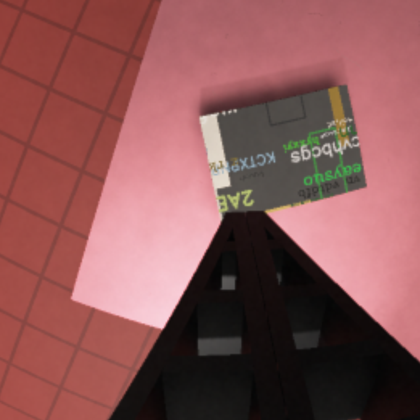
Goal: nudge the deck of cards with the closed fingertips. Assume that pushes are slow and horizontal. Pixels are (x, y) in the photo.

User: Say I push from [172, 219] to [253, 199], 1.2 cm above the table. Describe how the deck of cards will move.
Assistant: It slides, and turns counterclockwise by about 10° (seen from above).
